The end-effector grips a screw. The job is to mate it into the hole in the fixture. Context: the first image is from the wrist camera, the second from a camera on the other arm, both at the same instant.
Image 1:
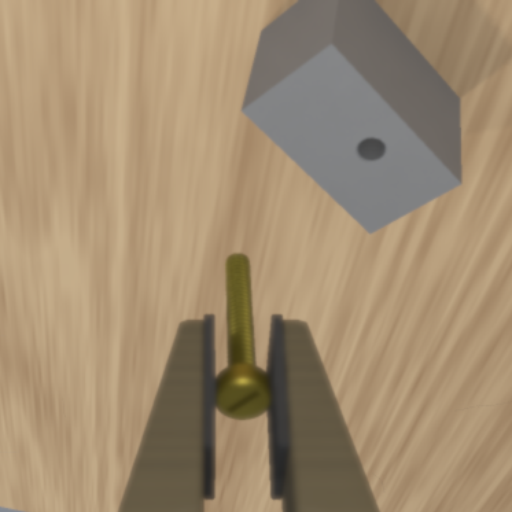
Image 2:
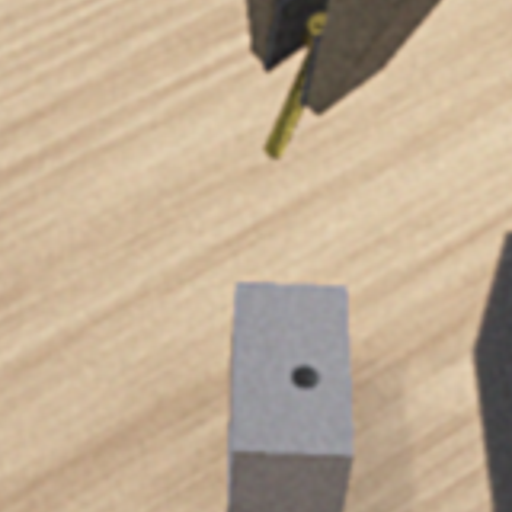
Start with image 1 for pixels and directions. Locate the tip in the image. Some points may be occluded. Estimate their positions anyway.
(237, 262)
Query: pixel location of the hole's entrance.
(371, 150)
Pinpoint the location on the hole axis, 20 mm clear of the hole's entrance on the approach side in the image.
(365, 220)
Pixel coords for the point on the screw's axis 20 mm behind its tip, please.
(240, 345)
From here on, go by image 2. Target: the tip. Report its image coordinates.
(273, 151)
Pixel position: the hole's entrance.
(305, 376)
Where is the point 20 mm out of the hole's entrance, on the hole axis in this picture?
(313, 313)
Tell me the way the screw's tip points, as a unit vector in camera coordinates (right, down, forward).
[-0.24, 0.59, 0.77]
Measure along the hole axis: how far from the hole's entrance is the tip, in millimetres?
41.6 mm
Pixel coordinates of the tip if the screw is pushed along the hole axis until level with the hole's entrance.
(259, 293)
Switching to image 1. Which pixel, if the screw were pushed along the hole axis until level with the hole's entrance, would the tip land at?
(270, 107)
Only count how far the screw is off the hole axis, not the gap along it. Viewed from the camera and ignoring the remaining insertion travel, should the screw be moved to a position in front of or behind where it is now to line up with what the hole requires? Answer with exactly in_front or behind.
behind
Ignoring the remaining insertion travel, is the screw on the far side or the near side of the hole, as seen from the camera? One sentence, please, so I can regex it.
It is on the near side.
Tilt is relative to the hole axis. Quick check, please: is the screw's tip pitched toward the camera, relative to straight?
No
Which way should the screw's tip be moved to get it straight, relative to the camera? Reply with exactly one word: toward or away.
toward
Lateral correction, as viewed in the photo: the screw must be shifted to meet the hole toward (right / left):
Right
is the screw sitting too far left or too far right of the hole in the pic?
too far left
